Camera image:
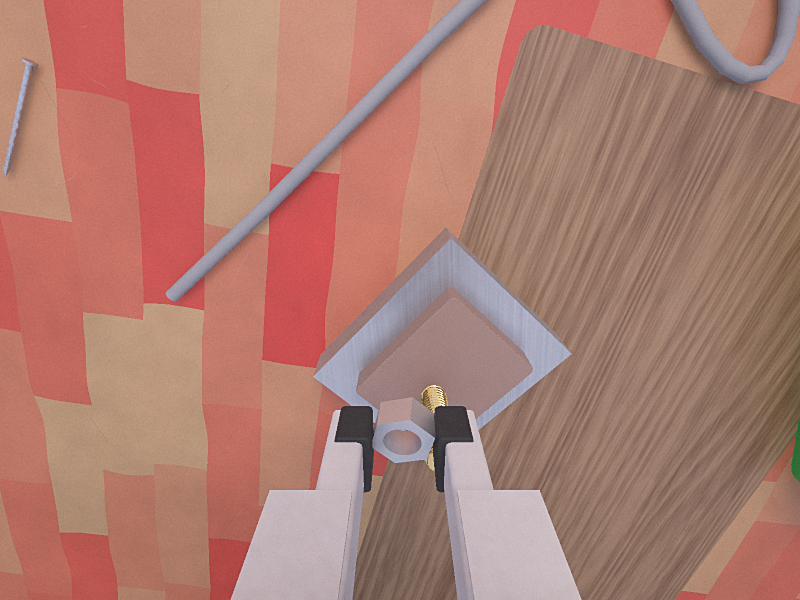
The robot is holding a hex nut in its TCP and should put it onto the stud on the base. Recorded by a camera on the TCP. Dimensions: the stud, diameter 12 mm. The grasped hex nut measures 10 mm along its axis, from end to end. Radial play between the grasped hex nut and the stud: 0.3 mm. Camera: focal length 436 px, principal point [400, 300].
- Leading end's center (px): [405, 418]
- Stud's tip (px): [442, 461]
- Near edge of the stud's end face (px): [441, 449]
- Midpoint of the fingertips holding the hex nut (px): [403, 431]
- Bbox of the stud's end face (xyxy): [427, 449, 457, 473]
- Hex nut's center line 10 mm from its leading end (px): [402, 442]
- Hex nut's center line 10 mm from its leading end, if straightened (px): [405, 437]
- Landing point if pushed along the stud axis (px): [404, 408]
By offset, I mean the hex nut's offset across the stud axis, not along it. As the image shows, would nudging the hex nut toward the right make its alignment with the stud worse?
No
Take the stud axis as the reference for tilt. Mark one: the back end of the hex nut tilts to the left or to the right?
left
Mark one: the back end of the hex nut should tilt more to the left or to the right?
right
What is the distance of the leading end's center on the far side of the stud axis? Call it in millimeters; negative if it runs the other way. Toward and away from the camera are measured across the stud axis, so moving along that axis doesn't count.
-25
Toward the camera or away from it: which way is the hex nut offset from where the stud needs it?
Toward
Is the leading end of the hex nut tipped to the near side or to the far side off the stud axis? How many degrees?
Near side, 10°
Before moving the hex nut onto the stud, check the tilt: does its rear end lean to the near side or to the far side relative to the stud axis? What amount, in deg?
Far side, 10°
